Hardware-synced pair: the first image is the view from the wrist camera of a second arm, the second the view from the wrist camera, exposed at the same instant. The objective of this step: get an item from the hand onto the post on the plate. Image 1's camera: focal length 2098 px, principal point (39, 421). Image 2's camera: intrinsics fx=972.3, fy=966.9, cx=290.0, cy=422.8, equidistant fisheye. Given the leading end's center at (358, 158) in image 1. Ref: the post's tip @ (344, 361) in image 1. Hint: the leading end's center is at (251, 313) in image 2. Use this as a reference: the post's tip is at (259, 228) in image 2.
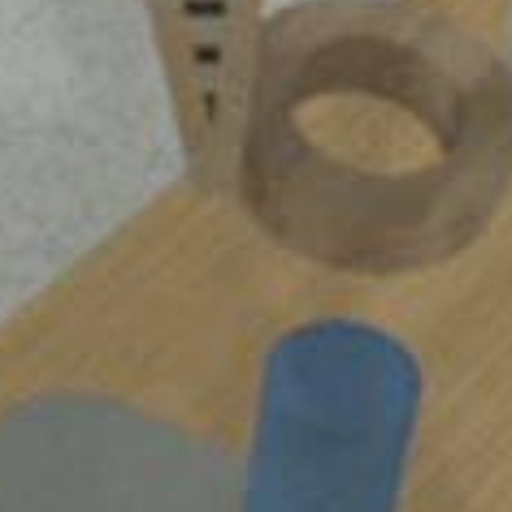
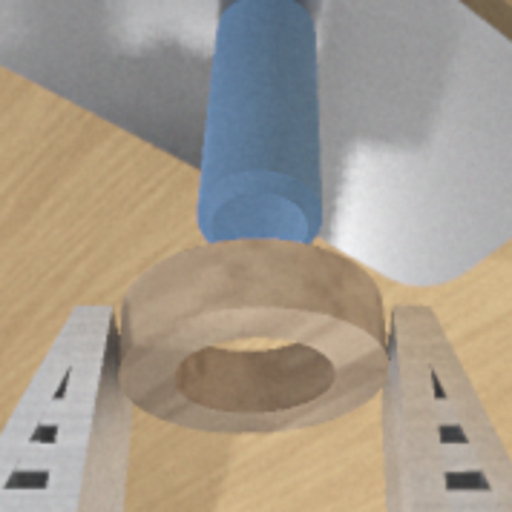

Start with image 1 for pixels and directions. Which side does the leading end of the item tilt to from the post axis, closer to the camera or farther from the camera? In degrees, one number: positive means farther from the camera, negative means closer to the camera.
+9
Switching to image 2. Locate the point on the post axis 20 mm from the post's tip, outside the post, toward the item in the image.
(255, 344)
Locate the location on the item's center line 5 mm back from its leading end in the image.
(253, 352)
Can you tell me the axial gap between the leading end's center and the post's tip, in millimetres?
21
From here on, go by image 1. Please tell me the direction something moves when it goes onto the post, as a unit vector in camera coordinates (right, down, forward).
[-0.02, 0.68, 0.73]
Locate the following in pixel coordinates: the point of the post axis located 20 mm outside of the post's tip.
(371, 216)
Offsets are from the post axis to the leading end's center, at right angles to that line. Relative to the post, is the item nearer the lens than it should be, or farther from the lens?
Farther
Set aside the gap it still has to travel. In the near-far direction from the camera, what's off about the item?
It's too far from the camera.
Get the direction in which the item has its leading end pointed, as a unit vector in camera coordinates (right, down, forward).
[-0.09, 0.54, 0.84]
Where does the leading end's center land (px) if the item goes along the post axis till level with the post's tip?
(331, 314)
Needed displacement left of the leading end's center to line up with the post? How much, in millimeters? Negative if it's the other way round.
-2
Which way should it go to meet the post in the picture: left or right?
Right
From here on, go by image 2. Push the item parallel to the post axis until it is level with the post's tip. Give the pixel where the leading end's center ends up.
(256, 188)
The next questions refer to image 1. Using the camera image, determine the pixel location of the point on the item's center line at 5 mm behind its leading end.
(369, 125)
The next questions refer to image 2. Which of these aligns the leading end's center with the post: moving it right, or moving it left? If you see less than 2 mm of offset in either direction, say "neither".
neither
